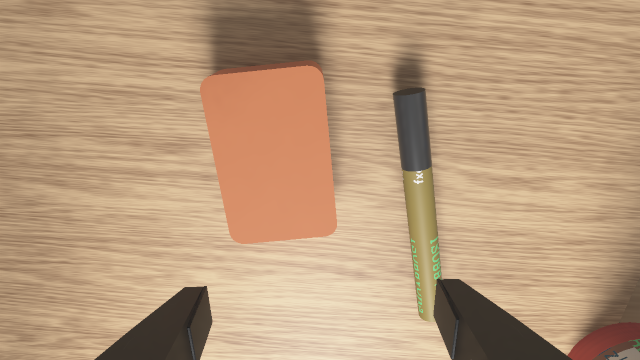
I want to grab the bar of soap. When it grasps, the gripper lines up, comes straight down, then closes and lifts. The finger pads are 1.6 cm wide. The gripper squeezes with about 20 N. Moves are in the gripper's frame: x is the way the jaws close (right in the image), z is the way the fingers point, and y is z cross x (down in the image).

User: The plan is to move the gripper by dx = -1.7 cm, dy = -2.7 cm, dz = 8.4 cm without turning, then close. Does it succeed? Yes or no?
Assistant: Yes
